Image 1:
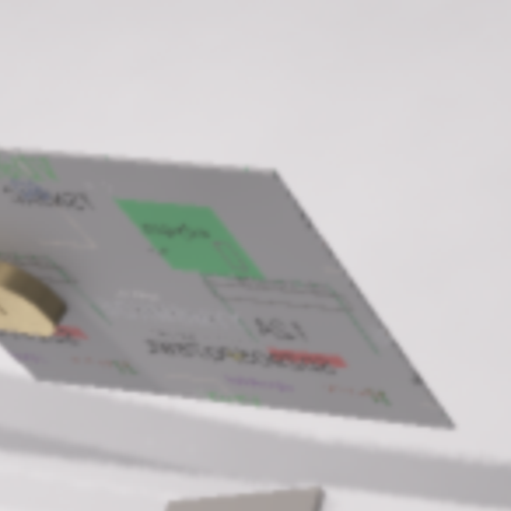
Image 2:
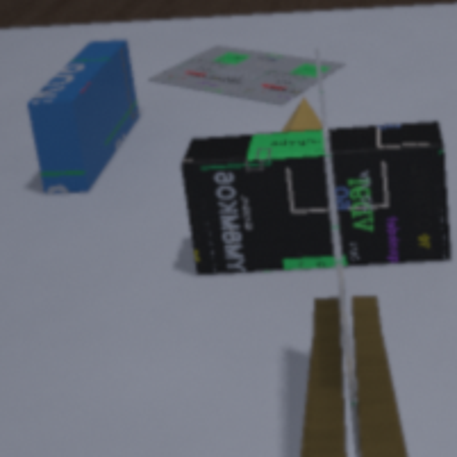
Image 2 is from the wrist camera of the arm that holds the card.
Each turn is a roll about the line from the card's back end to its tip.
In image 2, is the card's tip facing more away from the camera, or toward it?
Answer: away
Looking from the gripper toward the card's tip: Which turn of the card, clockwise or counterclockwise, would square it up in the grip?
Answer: clockwise
